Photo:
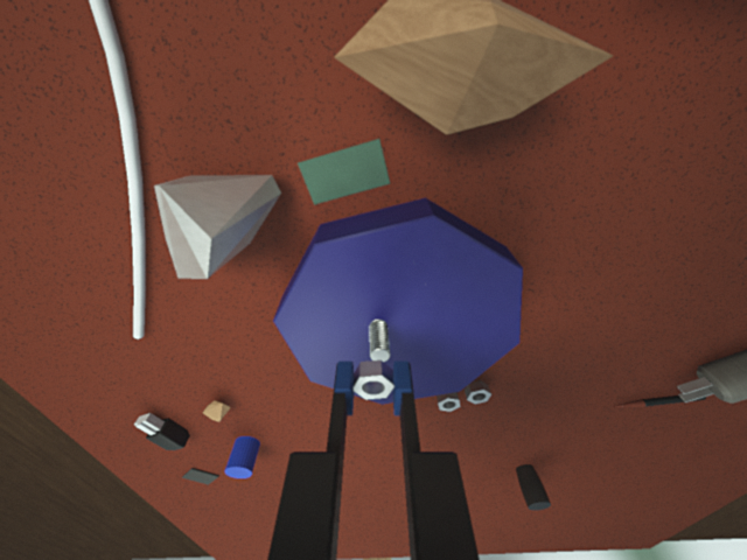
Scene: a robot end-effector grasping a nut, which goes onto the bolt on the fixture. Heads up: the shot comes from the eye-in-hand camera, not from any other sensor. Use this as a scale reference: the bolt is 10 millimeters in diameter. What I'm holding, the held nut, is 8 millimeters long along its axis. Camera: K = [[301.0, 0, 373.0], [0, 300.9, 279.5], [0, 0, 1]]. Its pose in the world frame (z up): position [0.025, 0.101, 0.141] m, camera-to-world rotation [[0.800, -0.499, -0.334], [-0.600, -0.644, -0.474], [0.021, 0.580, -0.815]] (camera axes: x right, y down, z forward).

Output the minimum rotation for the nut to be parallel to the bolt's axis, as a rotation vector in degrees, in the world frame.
[0, 1, 0]
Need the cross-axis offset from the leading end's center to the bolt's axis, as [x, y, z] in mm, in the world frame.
[2.2, -2.7, 0.0]
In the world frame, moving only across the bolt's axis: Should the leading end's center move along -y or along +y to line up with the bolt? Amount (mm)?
-y, 2.7 mm
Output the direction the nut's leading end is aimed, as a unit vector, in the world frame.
[0.02, -0.01, -1.00]
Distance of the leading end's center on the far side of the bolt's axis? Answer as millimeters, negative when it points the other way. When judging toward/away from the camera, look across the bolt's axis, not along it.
-1.0
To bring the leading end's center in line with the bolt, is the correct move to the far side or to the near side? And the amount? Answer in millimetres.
Far side, 1.0 mm
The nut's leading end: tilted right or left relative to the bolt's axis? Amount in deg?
Right, 1°
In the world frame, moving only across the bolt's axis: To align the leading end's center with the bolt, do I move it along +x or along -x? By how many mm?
+x, 2.2 mm
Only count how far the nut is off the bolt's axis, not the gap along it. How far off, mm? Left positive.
3.4 mm
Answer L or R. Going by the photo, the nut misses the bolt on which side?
L
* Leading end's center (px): (373, 371)
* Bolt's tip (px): (380, 356)
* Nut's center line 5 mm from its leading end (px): (373, 381)
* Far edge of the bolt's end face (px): (380, 362)
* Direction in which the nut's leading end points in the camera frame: [0.00, -0.59, 0.81]
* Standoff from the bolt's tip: 9.7 mm
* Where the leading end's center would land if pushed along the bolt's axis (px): (372, 355)
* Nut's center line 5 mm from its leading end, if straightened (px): (373, 381)
